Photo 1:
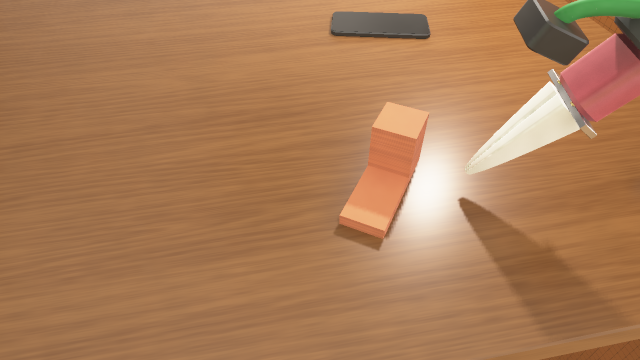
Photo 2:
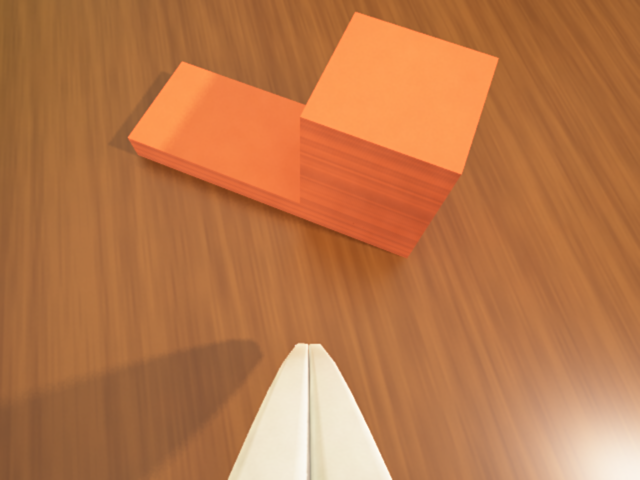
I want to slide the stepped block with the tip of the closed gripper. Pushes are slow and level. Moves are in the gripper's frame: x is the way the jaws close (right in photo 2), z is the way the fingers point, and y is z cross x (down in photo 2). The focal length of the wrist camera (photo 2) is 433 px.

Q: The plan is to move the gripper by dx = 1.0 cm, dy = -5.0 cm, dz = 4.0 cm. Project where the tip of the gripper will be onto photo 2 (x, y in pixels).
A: [338, 181]

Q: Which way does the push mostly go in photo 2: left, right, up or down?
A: up

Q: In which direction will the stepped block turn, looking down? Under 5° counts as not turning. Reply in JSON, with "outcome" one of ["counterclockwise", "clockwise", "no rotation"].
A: {"outcome": "no rotation"}

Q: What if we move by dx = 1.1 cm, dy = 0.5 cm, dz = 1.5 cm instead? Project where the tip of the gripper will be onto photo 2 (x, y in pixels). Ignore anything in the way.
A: [337, 343]

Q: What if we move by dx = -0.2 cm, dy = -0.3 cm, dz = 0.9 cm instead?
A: [301, 328]

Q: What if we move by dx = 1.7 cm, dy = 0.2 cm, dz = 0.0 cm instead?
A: [358, 356]
